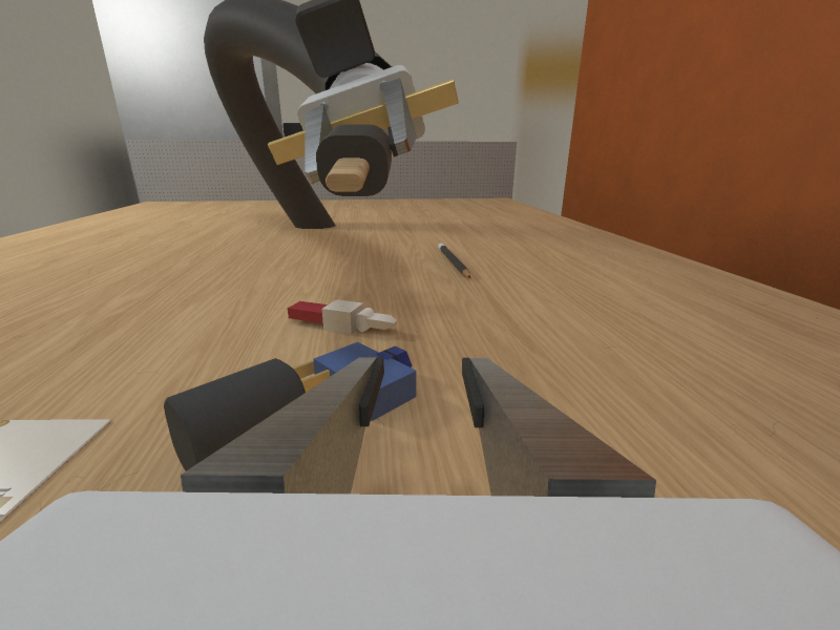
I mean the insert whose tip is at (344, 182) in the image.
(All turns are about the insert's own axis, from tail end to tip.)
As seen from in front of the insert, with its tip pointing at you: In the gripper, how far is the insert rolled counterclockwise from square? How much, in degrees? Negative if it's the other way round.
-17
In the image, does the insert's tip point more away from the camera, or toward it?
Toward
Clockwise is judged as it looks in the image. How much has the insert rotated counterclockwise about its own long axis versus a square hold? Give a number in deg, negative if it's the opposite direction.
-17
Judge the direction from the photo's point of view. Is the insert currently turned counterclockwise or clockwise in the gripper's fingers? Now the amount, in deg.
17 deg clockwise
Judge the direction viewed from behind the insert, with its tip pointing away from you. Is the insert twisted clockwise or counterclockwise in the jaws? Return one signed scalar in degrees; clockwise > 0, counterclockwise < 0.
-17
